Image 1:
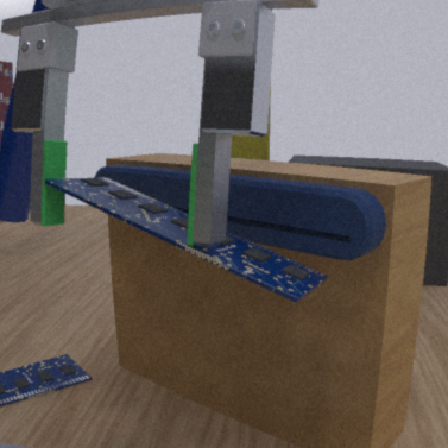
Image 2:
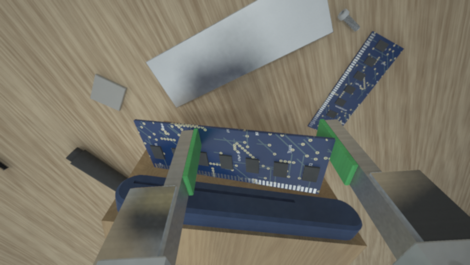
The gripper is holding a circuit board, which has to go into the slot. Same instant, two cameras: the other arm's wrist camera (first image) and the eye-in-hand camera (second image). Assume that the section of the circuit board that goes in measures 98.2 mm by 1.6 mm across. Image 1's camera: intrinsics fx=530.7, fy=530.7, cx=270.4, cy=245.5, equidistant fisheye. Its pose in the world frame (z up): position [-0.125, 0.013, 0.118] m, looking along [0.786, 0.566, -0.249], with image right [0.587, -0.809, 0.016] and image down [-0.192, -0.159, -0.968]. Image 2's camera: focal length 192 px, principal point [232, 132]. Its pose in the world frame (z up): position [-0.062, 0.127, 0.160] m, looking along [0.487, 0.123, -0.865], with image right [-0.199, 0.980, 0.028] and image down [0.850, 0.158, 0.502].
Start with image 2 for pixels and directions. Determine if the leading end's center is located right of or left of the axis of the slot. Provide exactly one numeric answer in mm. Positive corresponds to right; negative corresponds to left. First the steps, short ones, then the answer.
Leading end at [227, 178], slot at [218, 191]
Gap along the axis ≈ 11.7 mm
Pushed straight in, it lands at [224, 192]
Its miss has a component of 5.6 px right
Scale that way ≈ 1.63 px/mm
Offset = 5.6 / 1.63 = 3.4 mm
So: +3.4
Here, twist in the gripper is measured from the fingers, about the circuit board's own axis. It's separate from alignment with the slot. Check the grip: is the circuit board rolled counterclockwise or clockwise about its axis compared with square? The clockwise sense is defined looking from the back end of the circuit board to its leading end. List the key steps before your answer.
Across its leading end, its midline runs from [158, 167] to [313, 192]
Square in the fingers, that would run from [149, 183] to [308, 173]
So it's rolled about 16° clockwise
So: clockwise
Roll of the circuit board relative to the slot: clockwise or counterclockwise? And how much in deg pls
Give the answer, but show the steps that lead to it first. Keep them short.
Across its leading end, its midline runs from [158, 167] to [313, 192]
Matched to the slot, that would run from [149, 183] to [308, 173]
So it's rolled about 16° clockwise
So: clockwise, 16°
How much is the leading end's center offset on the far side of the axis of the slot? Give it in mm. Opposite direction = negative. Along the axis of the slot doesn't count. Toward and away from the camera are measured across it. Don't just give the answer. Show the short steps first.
Image 2: leading end at [227, 178], slot at [218, 191]
Image 1: leading end at [206, 224], slot at [233, 219]
Let g be the gap along the axis, d the offset away from image 2's camera, and s the offset to the right in image 2
s ≈ 3.5 mm
In image 2 it looks 8.5 mm out along the axis: 0.69 g + 0.73 d - 0.01 s = 8.5
In image 1 it looks -0.9 mm across the axis (down is positive): 0.89 d - 0.46 s = -0.9
Solving: g = 11.5 mm, d = 0.8 mm
So: +0.8
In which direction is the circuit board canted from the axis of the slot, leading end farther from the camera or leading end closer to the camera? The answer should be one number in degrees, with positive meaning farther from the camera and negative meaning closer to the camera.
+9
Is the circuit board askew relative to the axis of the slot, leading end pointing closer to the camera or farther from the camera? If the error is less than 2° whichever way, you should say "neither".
farther
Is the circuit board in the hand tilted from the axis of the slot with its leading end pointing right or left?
right
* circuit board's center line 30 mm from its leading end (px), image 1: [163, 231]
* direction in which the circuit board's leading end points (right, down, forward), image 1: [0.34, -0.12, 0.93]
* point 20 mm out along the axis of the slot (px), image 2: [224, 166]
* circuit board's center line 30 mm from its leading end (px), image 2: [222, 137]
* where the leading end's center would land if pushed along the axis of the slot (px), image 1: [226, 219]
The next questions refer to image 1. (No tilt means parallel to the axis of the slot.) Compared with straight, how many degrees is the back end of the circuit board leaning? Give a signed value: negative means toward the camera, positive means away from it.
-17°
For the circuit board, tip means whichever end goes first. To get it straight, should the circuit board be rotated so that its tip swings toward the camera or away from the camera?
Toward the camera
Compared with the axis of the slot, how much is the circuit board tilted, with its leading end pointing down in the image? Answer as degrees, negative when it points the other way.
+1
